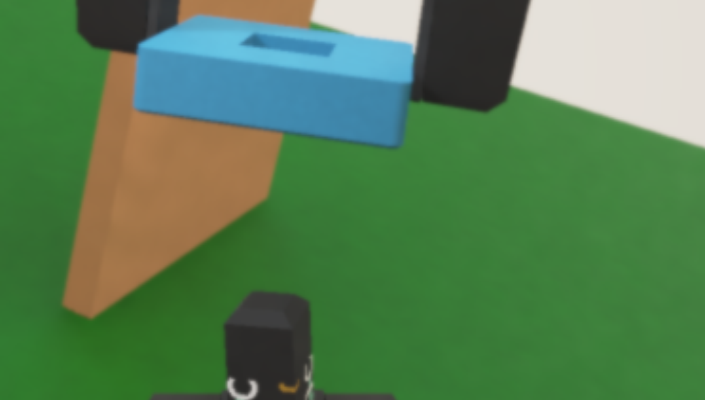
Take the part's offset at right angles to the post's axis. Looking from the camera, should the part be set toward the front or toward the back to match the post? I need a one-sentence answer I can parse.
It should be set toward the back.
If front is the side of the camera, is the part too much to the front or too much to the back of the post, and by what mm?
Too much to the front, 1.9 mm.
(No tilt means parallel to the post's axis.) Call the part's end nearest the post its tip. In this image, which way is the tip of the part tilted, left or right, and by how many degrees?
Left, 9 degrees
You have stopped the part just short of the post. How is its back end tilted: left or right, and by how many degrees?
Right, 9°
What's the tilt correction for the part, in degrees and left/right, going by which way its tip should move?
9° right
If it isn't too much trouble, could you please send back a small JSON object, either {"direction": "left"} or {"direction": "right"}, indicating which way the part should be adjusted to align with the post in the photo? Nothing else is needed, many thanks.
{"direction": "left"}
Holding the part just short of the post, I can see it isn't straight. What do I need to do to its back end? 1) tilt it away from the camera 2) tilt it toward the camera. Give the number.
1
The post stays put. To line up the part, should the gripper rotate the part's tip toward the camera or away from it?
Rotate the tip 3° toward the camera.
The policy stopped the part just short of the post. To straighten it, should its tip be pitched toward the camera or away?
Its tip should be pitched toward the camera.
